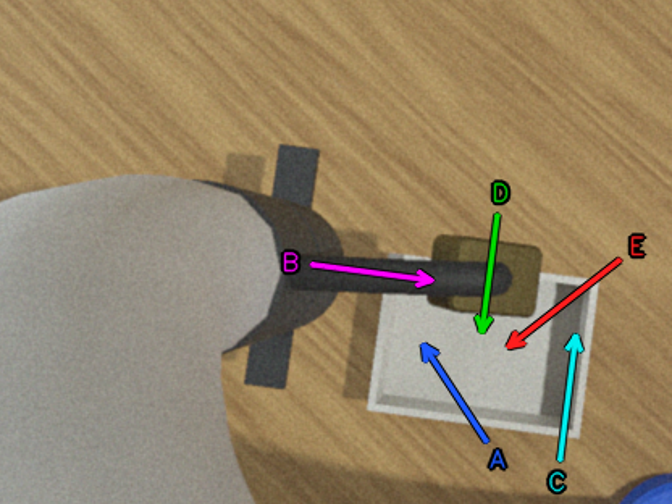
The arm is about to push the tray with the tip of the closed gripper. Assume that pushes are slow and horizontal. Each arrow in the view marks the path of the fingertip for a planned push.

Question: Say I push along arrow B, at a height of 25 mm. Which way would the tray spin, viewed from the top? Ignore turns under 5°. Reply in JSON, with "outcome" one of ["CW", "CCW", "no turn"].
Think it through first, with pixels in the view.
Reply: The push goes from (312, 264) to (431, 280).
In the view, it goes mostly right.
The center of mass is at (484, 340).
The push's line passes above the center of mass.
Pushing right, above the center of mass, turns it clockwise.
Answer: {"outcome": "CW"}
